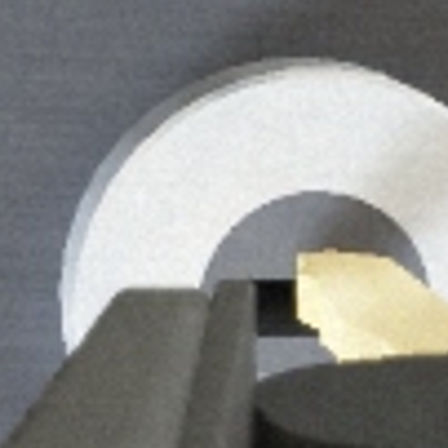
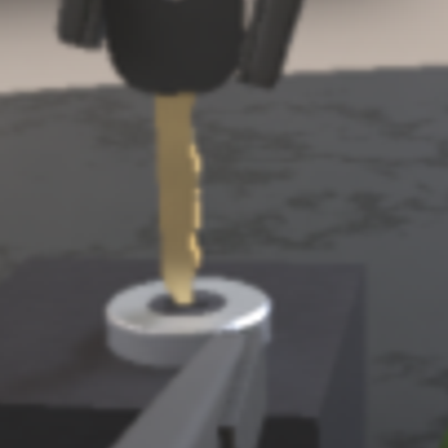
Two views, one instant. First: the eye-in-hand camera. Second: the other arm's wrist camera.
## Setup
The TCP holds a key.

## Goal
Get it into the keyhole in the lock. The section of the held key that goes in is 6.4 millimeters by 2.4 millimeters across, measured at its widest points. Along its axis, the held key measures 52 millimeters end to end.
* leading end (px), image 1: (315, 274)
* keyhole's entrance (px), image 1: (314, 308)
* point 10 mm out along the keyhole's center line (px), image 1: (352, 341)
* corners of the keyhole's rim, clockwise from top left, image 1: (249, 278), (383, 282), (379, 339), (246, 335)
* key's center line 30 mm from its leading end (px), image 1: (440, 379)
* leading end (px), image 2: (186, 300)
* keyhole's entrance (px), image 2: (187, 303)
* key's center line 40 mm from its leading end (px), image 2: (176, 41)
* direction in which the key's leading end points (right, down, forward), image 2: [-0.01, 0.94, 0.35]
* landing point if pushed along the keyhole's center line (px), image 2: (186, 307)
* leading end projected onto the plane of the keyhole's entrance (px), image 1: (311, 271)

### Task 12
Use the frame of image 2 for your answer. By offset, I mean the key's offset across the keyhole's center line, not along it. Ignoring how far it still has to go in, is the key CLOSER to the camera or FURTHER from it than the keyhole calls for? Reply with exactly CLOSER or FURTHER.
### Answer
CLOSER

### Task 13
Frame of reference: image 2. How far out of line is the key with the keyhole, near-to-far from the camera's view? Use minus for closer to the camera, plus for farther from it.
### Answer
-2.0 mm

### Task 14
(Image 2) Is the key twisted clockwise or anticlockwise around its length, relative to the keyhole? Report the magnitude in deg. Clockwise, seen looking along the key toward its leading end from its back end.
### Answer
anticlockwise, 5°

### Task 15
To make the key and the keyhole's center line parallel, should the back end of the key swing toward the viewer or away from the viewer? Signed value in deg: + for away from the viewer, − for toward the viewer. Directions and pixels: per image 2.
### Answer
0

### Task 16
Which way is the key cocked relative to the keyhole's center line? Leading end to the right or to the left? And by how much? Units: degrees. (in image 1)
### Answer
0°
